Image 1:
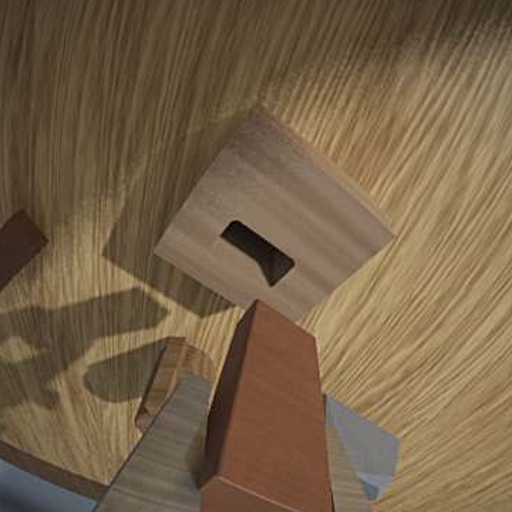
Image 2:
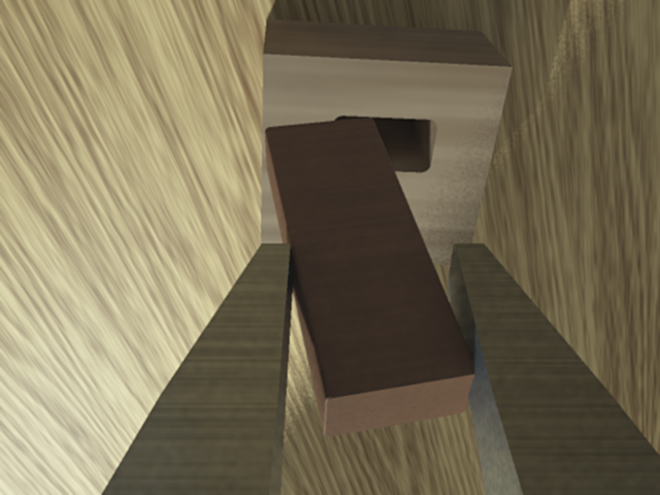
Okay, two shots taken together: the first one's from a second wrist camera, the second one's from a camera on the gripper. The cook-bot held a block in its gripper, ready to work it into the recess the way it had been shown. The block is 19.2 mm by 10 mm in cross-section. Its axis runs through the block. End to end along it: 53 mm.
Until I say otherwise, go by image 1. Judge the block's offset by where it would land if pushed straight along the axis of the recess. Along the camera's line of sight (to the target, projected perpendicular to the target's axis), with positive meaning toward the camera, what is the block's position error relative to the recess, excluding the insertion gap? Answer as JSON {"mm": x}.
{"mm": -12.9}
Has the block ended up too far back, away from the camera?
Yes
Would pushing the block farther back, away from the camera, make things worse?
Yes
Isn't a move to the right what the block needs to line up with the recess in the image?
No
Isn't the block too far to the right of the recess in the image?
Yes
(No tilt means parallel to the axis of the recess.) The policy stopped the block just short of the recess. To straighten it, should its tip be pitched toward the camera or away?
Its tip should be pitched toward the camera.
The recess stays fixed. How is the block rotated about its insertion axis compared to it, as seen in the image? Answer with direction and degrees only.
counterclockwise 4 degrees
